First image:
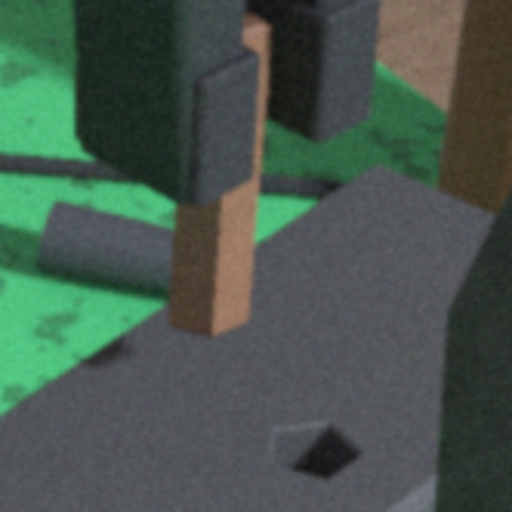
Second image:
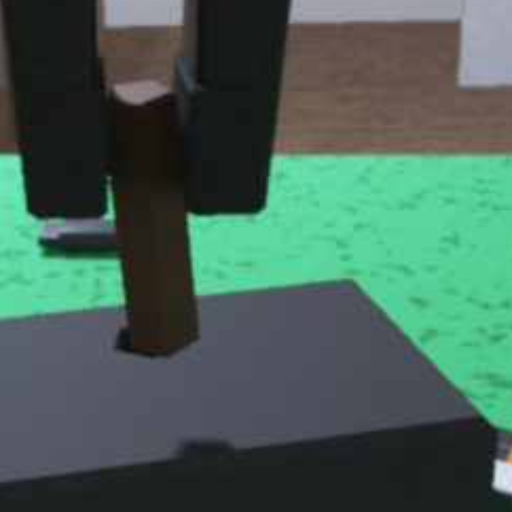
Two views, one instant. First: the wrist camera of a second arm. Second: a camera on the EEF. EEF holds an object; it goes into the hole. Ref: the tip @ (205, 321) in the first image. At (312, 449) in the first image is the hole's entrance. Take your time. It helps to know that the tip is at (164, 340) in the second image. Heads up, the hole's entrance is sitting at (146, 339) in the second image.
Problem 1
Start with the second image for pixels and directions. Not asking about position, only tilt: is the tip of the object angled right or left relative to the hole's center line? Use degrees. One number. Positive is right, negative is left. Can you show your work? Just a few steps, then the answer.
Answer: Tip at (164, 340)
30 mm back along its center line: (142, 140)
If it were straight, that would be at (157, 131)
The difference has a component of 16.0 px left
At about 7.88 px/mm, that's 16.0 / 7.88 = 2.0 mm
Its upper end leans asin(2.0 / 30) = 4° that way, so its tip points right
Answer: +4
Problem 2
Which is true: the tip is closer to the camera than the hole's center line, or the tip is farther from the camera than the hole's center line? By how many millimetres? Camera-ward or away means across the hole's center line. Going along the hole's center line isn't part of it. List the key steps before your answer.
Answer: The second image: tip at (164, 340), hole at (146, 339)
The first image: tip at (205, 321), hole at (312, 449)
Let g be the gap along the axis, d the offset away from the second image's camera, and s the offset to the right in the second image
s ≈ 2.6 mm
In the second image it looks -0.2 mm out along the axis: 0.88 g + 0.48 d = -0.2
In the first image it looks 13.4 mm out along the axis: 0.81 g - 0.4 d - 0.43 s = 13.4
Solving: g = 9.3 mm, d = -17.5 mm
Answer: Closer, 17.5 mm
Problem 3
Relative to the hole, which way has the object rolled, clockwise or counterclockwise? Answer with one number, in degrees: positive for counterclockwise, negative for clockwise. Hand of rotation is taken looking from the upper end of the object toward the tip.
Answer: -7
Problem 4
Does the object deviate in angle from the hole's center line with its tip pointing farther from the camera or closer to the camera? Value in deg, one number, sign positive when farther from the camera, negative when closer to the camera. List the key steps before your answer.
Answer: If it were straight, the object would be seen about 62° from end-on
It's seen about 55° from end-on
Its upper end leans 62 - 55 = 7° closer to the camera, so its tip points farther from the camera
Answer: +7
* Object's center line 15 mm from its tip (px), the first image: (213, 202)
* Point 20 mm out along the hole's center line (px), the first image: (332, 304)
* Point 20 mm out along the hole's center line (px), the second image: (142, 221)
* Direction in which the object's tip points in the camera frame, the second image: [0.12, 0.91, 0.41]
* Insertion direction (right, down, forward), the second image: [0.04, 0.95, 0.31]
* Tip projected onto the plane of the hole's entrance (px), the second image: (166, 399)
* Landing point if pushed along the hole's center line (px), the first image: (199, 386)
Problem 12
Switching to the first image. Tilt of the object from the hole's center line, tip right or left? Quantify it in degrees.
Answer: Right, 2 degrees
